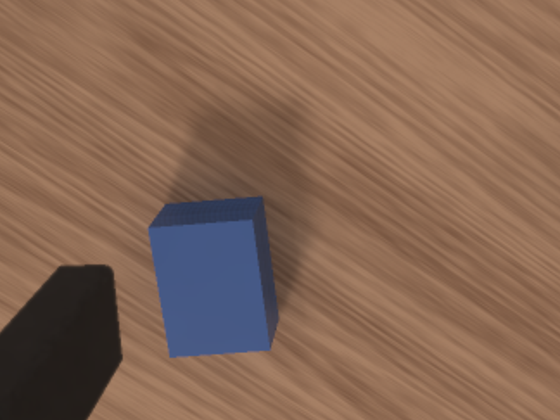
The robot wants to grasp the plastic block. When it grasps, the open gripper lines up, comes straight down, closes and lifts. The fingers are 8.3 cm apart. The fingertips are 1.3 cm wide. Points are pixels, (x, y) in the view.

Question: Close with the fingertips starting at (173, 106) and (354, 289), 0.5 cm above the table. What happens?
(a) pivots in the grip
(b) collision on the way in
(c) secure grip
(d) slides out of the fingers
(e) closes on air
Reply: d
